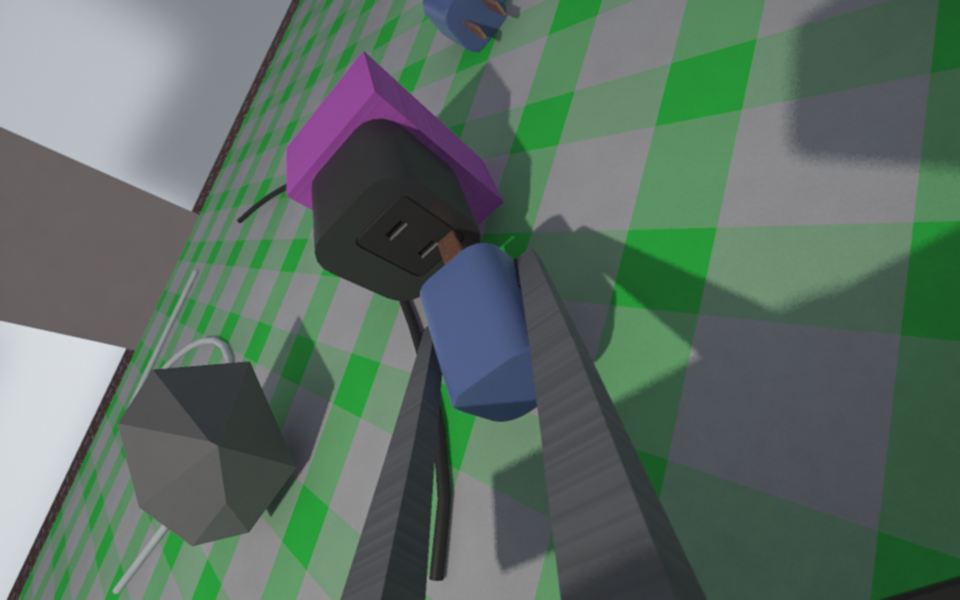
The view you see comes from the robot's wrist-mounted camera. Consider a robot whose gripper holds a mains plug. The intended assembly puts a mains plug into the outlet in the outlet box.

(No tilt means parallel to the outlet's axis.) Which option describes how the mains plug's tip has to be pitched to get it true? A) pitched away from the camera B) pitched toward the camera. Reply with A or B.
B
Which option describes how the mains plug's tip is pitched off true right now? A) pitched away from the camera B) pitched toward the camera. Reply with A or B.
A
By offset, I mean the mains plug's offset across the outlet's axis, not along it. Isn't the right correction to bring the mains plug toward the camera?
Yes
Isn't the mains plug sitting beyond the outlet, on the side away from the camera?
Yes
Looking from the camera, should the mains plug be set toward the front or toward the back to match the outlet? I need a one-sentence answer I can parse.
It should be set toward the front.
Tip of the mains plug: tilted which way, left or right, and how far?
2° to the left
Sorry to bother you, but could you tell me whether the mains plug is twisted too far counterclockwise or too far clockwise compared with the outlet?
Clockwise
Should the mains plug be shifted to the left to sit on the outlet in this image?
Yes
